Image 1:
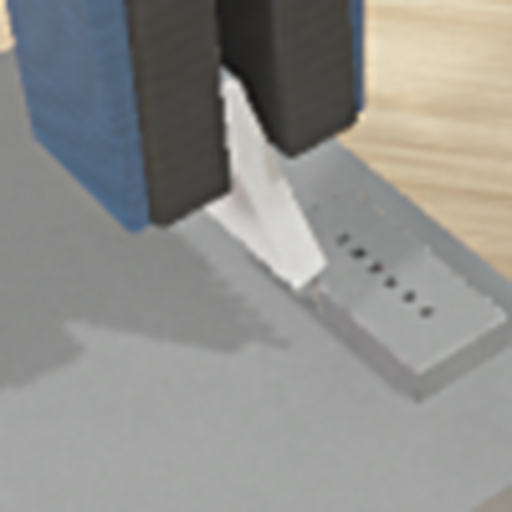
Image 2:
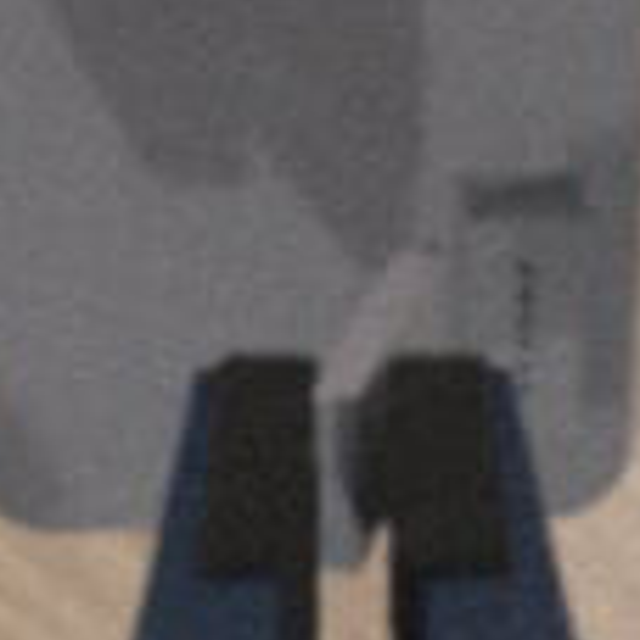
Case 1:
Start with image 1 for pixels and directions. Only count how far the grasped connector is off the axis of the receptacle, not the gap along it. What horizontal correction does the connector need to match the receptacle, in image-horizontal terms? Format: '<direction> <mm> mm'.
right 9.4 mm
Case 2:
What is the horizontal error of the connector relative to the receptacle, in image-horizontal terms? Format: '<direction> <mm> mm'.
left 9.4 mm
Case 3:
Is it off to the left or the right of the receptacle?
left
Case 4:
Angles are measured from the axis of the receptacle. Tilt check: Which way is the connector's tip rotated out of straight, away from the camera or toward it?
The tip is rotated 6° away from the camera.
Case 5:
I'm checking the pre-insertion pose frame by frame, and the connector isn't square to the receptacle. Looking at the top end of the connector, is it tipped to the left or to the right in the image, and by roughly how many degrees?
To the left, about 14°
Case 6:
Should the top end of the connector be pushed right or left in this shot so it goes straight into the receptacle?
Right.
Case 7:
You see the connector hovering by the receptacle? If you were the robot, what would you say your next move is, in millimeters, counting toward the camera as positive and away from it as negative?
-1.5 mm
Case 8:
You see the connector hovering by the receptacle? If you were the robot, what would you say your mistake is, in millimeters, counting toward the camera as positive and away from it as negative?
+1.5 mm
